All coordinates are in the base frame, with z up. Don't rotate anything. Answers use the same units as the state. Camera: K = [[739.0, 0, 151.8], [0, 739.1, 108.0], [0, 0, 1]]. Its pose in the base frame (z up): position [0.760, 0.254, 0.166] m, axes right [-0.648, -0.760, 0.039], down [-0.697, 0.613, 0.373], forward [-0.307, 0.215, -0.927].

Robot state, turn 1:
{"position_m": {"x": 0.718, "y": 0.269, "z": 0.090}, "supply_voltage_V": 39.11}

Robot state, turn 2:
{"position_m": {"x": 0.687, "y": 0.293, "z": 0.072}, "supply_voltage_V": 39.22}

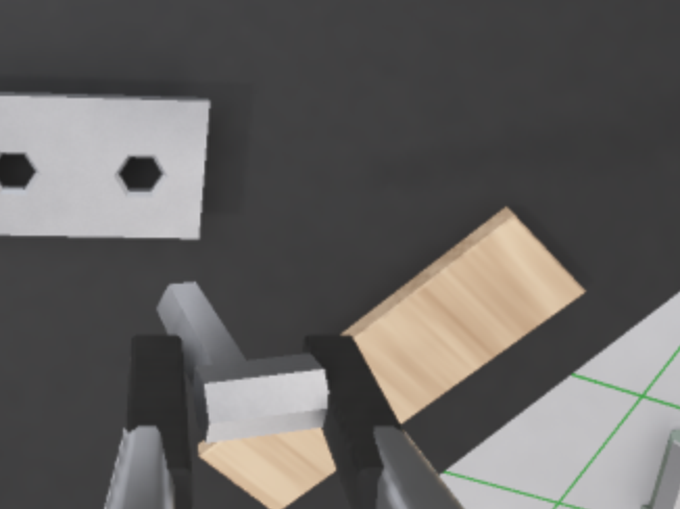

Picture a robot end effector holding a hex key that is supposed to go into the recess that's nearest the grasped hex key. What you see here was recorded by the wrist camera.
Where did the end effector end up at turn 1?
{"x": 0.718, "y": 0.269, "z": 0.090}

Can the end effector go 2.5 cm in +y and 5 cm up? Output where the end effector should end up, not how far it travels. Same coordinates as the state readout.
{"x": 0.687, "y": 0.318, "z": 0.122}
